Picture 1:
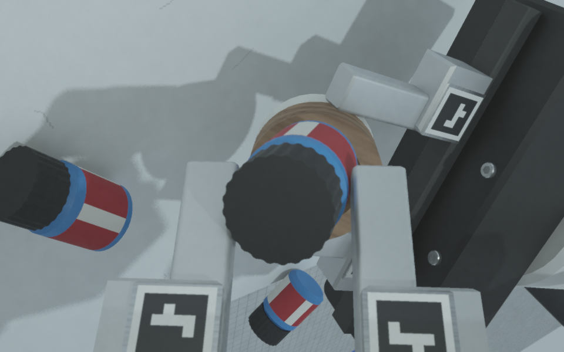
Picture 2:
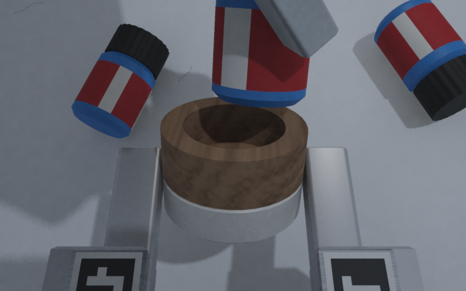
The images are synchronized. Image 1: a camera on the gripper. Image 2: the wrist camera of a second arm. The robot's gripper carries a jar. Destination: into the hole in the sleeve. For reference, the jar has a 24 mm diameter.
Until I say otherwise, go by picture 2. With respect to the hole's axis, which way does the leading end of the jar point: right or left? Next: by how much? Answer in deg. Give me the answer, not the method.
Left, 1°

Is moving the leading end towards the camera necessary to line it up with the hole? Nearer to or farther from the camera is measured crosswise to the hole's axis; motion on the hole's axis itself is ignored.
Yes

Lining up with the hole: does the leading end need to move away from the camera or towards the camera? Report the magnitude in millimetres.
Towards, 3.4 mm

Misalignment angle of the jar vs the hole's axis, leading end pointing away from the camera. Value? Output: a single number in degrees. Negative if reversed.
-12

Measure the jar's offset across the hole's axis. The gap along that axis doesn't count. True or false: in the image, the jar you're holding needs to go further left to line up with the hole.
True

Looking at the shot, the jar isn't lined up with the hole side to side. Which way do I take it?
Left
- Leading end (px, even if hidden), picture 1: [312, 164]
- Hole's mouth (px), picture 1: [314, 179]
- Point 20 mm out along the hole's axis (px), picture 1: [314, 210]
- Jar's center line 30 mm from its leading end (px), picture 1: [288, 197]
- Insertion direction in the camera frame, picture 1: [0.05, -0.36, 0.93]
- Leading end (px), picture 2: [257, 99]
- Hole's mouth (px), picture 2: [234, 124]
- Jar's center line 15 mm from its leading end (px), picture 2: [262, 39]
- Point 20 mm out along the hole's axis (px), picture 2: [236, 48]
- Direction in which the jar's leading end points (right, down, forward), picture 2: [-0.06, 0.96, 0.29]
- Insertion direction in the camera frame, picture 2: [-0.03, 0.88, 0.47]
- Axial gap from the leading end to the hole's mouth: 5.9 mm
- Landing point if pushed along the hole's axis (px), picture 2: [256, 119]
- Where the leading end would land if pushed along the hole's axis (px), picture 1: [312, 157]
